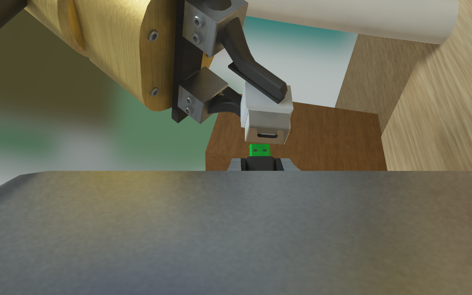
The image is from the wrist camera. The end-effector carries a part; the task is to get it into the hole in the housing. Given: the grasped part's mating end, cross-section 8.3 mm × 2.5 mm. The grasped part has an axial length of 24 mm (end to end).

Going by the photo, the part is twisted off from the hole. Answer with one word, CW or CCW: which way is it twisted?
CCW

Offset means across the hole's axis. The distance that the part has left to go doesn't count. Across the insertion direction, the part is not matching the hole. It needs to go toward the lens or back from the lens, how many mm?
Back from the lens, 2.4 mm.

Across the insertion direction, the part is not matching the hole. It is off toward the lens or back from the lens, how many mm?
Toward the lens, 2.4 mm.

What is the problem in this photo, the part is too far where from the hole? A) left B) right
A

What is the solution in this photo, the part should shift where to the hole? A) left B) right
B

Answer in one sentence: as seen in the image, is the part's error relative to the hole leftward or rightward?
Its error is leftward.
